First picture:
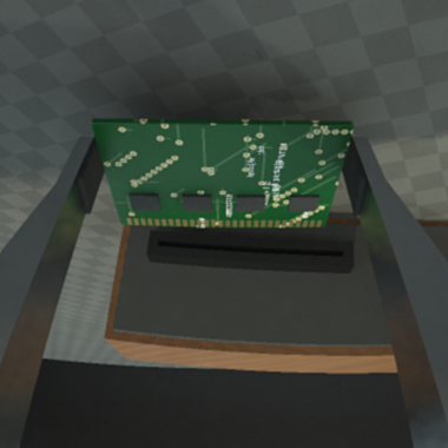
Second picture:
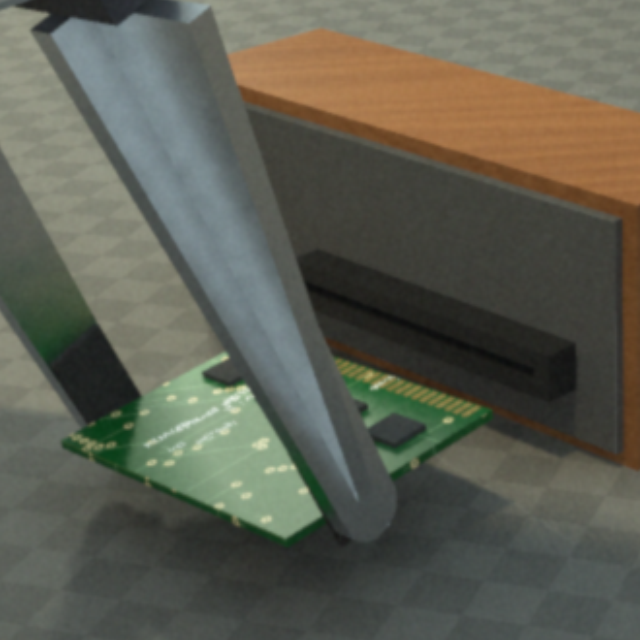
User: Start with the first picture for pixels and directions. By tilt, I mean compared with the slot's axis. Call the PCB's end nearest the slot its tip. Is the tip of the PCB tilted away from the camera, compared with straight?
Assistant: No
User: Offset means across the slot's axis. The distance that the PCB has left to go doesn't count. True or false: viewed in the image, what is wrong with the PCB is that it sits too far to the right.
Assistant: False
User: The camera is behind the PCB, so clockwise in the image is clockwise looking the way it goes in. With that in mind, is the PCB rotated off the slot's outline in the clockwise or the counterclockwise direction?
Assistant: It's rotated off in the counterclockwise direction.
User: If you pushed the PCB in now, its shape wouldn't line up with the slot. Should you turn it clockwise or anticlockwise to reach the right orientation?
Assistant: Turn it clockwise.
